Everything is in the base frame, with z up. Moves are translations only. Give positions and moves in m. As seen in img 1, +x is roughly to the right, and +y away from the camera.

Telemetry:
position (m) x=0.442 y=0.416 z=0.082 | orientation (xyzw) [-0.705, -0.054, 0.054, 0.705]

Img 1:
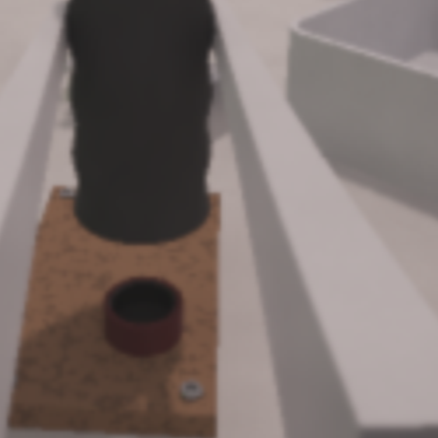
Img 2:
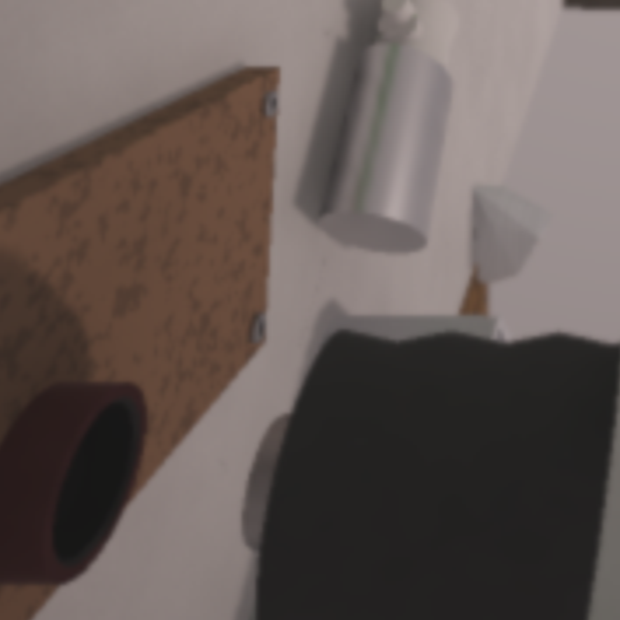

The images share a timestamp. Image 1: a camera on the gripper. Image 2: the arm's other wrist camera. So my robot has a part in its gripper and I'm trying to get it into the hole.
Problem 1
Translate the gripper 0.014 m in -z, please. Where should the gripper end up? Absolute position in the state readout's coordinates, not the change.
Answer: x=0.442 y=0.416 z=0.068

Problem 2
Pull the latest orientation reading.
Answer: [-0.705, -0.054, 0.054, 0.705]

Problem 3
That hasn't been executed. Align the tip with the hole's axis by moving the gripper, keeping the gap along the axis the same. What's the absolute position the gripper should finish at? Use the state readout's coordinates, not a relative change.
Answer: x=0.442 y=0.416 z=0.082
